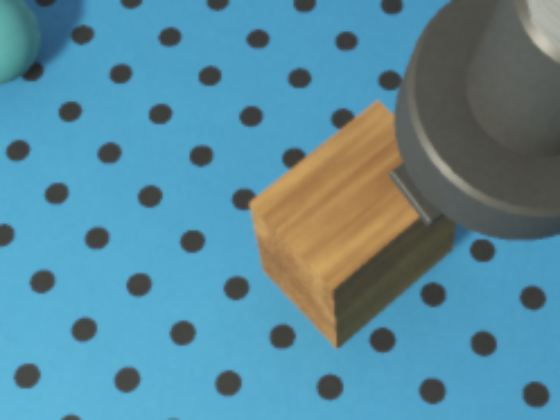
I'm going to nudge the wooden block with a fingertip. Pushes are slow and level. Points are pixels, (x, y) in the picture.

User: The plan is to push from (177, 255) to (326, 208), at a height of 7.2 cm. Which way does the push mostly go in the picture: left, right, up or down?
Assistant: right

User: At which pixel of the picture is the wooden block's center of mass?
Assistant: (356, 227)

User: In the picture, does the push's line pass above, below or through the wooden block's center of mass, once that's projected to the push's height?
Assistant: Through it

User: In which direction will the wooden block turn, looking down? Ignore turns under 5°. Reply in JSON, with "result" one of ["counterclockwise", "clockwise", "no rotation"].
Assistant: {"result": "no rotation"}
